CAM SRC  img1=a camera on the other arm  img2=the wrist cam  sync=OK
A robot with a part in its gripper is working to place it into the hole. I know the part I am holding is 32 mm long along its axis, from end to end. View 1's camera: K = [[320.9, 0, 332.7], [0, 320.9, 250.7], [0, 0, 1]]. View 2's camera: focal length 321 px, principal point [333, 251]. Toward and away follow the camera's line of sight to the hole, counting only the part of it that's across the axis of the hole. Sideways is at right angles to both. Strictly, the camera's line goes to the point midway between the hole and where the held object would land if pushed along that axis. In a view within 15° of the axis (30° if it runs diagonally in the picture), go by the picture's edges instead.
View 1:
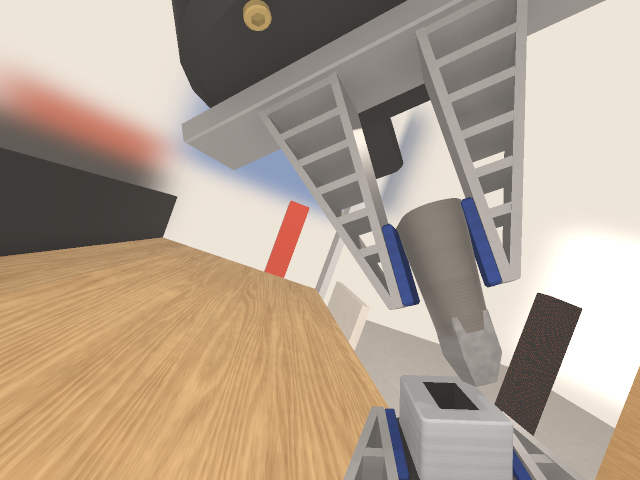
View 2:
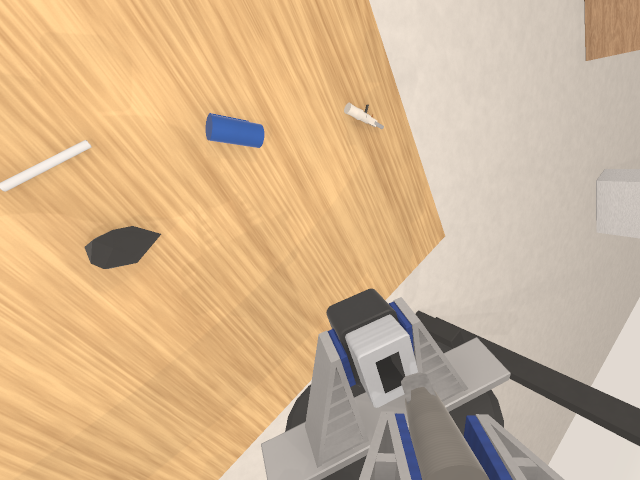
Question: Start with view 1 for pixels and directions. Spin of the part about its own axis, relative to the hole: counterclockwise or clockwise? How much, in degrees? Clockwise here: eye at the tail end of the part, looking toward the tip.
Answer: Counterclockwise, 2°
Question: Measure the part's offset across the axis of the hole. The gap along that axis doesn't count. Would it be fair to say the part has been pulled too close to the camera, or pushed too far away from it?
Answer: pulled
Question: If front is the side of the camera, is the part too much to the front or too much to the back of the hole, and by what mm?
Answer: Too much to the front, 1.5 mm.
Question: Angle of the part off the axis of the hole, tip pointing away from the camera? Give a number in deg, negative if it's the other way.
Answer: -7
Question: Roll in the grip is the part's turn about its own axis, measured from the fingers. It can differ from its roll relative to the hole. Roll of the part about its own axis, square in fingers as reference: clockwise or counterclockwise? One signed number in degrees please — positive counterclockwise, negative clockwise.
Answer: 21
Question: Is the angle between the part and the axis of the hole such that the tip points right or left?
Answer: Right
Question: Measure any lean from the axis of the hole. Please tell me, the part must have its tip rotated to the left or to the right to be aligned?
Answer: To the left.
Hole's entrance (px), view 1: [448, 394]
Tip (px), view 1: [478, 381]
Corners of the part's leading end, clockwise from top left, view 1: [462, 381], [480, 376], [497, 381], [476, 387]
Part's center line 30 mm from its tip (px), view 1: [429, 225]
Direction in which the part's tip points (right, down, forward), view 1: [0.22, 0.95, -0.23]
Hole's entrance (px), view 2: [391, 373]
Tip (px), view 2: [415, 384]
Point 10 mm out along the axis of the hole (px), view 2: [411, 401]
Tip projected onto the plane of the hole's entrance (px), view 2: [408, 374]
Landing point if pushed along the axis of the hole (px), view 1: [478, 403]
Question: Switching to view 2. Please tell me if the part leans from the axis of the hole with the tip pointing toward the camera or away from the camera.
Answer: Away
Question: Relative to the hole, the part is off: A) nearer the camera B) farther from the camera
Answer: B
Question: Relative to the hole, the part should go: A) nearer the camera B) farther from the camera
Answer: A
